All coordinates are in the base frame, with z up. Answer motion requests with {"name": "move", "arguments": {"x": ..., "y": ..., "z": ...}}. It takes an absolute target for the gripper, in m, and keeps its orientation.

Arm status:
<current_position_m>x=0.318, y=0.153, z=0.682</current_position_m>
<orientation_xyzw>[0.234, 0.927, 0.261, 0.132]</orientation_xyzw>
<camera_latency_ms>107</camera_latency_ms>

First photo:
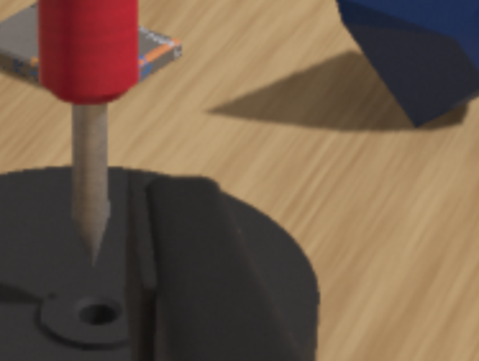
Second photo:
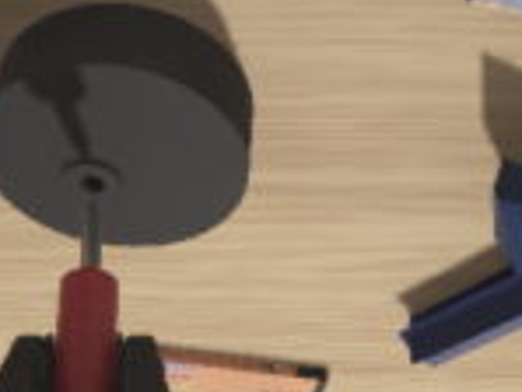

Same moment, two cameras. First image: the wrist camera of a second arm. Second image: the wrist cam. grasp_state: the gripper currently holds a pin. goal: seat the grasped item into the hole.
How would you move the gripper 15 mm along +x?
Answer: {"name": "move", "arguments": {"x": 0.333, "y": 0.153, "z": 0.682}}
